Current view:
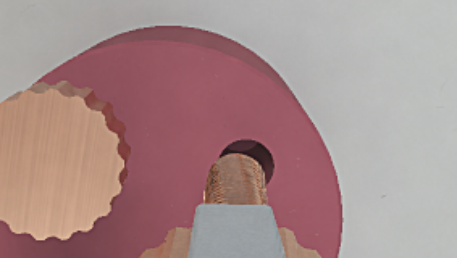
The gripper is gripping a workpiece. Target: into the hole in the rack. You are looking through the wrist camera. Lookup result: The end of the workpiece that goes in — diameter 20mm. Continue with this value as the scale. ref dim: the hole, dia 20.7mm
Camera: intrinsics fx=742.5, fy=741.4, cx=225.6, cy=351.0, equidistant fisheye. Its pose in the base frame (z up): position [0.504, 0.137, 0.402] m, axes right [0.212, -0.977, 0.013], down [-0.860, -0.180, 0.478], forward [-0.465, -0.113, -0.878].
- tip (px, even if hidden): [235, 179]
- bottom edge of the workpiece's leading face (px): [235, 204]
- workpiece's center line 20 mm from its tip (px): [235, 199]
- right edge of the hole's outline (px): [274, 166]
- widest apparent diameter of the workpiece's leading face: 53 px
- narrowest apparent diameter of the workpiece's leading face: 50 px
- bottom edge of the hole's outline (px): [245, 193]
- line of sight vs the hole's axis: 14°
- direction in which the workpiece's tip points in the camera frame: [0.02, -0.51, 0.86]

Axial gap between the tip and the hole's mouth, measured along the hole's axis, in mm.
Can't tell exactly from nearly end-on: roughly 3 to 31 mm. A side view would help.
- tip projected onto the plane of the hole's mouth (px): [234, 166]

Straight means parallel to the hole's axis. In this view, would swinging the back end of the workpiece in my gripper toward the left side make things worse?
Yes

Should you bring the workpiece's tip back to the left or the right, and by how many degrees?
The left, 2°

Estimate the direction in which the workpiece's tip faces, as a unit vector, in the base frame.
[0.05, -0.03, -1.00]

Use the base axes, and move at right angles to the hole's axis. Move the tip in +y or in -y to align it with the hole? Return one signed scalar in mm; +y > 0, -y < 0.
-4.0

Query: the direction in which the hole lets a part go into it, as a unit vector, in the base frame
[0.00, 0.00, -1.00]
